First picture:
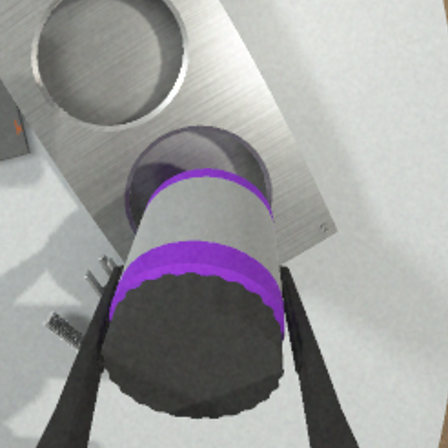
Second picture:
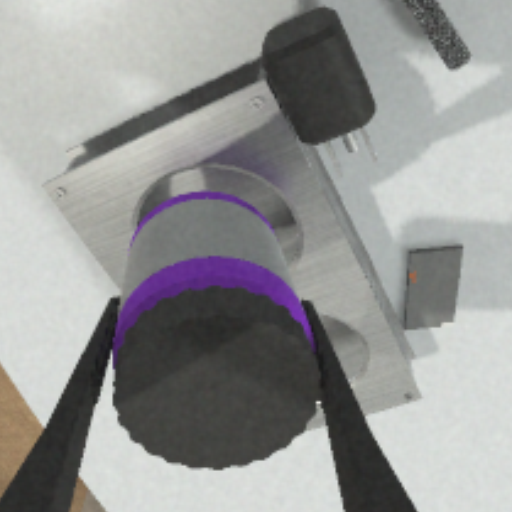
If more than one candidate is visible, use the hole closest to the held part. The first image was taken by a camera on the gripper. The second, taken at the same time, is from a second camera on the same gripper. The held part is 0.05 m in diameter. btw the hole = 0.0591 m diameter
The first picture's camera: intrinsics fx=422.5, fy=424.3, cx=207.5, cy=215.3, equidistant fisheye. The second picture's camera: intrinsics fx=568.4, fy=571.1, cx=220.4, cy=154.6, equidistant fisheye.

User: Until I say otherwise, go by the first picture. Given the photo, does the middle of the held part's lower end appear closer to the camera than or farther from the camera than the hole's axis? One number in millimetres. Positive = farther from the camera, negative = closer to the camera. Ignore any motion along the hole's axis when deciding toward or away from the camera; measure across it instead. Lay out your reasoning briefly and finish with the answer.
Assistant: The first picture: leading end at [209, 225], hole at [199, 200]
The second picture: leading end at [204, 259], hole at [216, 240]
Let g be the gap along the axis, d the offset away from the first picture's camera, and s the offset to the right in the first picture
s ≈ 0.9 mm
In the first picture it looks 10.2 mm out along the axis: 0.32 g + 0.95 d - 0.01 s = 10.2
In the second picture it looks 6.8 mm out along the axis: 0.61 g - 0.73 d + 0.31 s = 6.8
Solving: g = 16.8 mm, d = 5.1 mm
=> +5.1
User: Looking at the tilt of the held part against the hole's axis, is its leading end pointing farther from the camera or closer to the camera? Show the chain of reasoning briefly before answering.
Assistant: Leading end at [209, 225]
50 mm back along its center line: [197, 317]
If it were straight, that would be at [228, 289]
The difference has a component of 21.5 px farther from the camera
At about 2.94 px/mm, that's 21.5 / 2.94 = 7.3 mm
Its tail end leans asin(7.3 / 50) = 8° that way, so its leading end points closer to the camera
=> Closer
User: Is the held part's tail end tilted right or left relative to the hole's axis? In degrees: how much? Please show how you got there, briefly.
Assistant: Leading end at [209, 225]
50 mm back along its center line: [197, 317]
If it were straight, that would be at [228, 289]
The difference has a component of 38.0 px left
At about 3.5 px/mm, that's 38.0 / 3.5 = 10.9 mm
Its tail end leans asin(10.9 / 50) = 13° that way, so its leading end points right
=> Left, 13 degrees
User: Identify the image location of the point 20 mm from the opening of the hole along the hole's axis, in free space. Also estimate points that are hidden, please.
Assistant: [204, 216]
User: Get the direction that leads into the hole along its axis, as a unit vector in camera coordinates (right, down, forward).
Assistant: [-0.11, -0.34, 0.93]
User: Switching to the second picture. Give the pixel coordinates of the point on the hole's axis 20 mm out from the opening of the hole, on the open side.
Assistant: [209, 276]
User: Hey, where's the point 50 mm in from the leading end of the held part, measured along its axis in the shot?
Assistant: [212, 349]
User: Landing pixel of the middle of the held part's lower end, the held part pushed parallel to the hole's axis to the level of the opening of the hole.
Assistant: [210, 229]
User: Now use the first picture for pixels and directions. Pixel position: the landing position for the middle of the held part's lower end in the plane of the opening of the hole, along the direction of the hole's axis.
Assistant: [204, 210]
